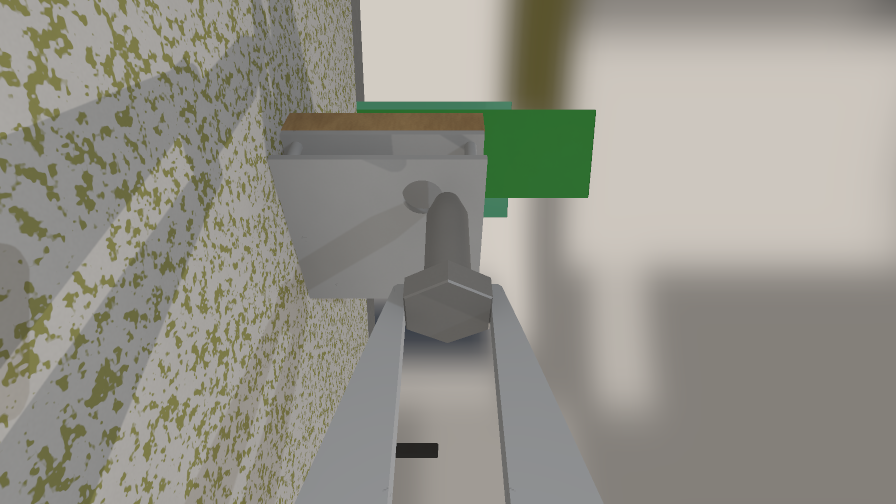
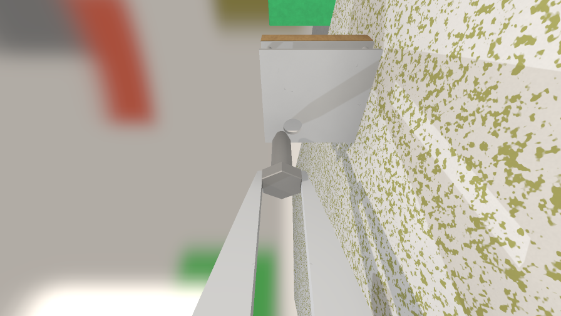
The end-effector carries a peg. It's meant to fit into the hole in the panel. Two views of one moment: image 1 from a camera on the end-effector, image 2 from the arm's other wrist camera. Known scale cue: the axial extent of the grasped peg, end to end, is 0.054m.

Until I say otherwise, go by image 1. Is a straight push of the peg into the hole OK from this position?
Not yet. Move the peg 0.010 m to the left and 0.004 m further from the camera. Then push it straight in.
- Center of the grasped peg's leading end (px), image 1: [447, 202]
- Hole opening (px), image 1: [422, 197]
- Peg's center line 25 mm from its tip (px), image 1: [447, 247]
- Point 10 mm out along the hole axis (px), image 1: [421, 213]
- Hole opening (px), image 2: [292, 126]
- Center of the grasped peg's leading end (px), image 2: [281, 135]
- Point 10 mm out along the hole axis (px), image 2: [293, 134]
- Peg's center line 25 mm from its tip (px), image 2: [281, 155]
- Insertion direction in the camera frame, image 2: [0.00, -0.69, 0.72]
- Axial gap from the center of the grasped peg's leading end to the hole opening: 0.008 m
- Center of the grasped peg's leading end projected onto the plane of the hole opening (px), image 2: [281, 130]
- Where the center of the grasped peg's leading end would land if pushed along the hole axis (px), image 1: [447, 190]
